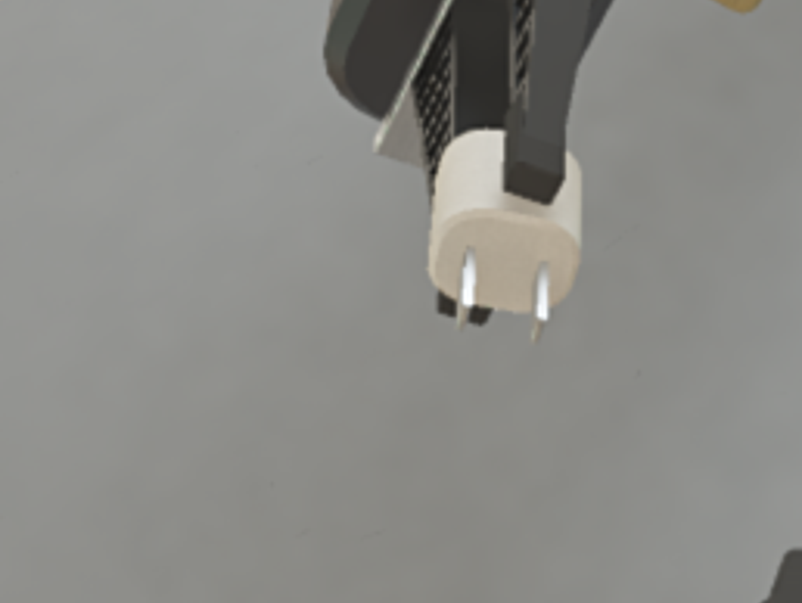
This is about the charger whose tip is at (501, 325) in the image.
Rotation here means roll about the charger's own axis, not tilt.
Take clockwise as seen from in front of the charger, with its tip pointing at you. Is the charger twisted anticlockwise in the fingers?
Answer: yes
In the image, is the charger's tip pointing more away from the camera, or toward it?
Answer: toward
